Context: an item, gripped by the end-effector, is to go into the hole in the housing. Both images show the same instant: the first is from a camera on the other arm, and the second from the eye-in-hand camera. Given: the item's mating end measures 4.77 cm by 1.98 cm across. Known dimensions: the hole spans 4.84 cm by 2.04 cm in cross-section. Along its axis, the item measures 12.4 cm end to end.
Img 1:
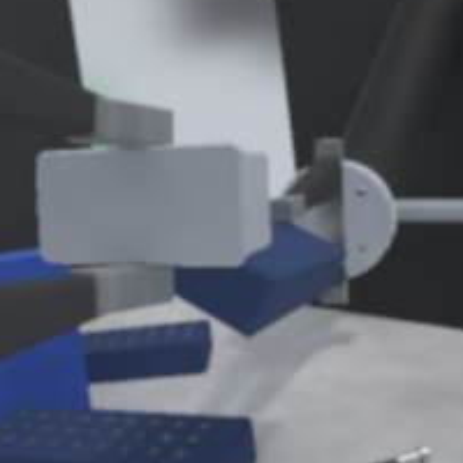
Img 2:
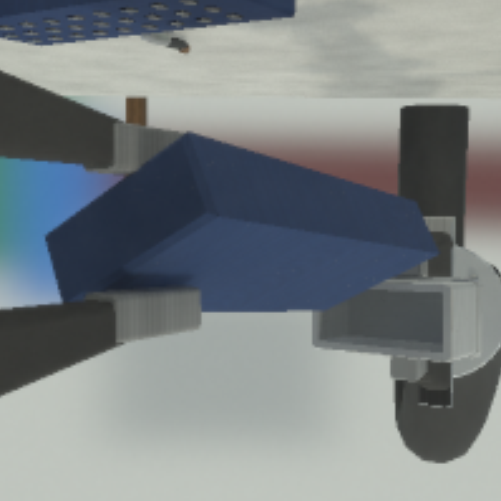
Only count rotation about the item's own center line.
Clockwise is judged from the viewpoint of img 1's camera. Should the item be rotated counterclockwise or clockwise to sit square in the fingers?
Counterclockwise
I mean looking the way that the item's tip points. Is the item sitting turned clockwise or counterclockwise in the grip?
Counterclockwise
